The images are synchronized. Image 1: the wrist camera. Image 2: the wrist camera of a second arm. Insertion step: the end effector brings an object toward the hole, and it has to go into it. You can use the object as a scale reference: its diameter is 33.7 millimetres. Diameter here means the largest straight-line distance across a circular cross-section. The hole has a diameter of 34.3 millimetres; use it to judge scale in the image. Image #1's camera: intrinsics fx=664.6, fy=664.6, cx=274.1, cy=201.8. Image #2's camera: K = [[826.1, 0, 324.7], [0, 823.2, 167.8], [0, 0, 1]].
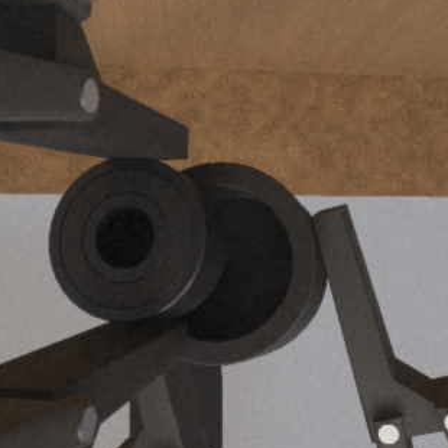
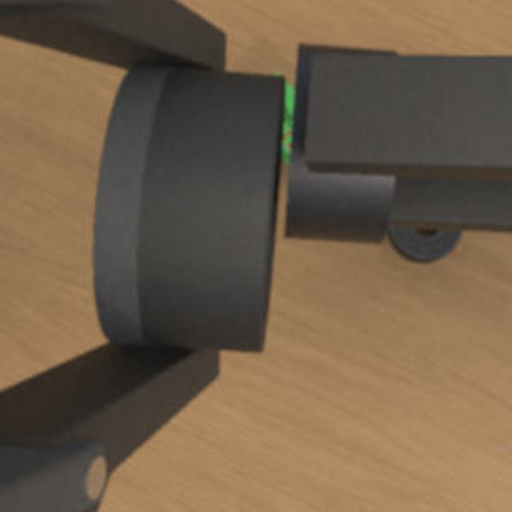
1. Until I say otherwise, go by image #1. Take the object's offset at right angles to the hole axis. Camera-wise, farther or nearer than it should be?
Farther
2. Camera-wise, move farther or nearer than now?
Nearer
